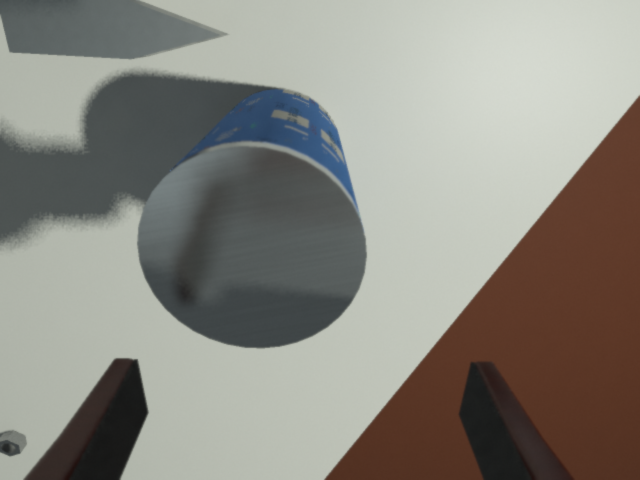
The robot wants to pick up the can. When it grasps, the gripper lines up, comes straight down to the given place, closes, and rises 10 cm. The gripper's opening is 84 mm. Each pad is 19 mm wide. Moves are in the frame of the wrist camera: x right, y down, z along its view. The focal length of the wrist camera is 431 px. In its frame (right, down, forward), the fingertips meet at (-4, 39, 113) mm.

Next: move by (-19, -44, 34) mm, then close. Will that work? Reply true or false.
true
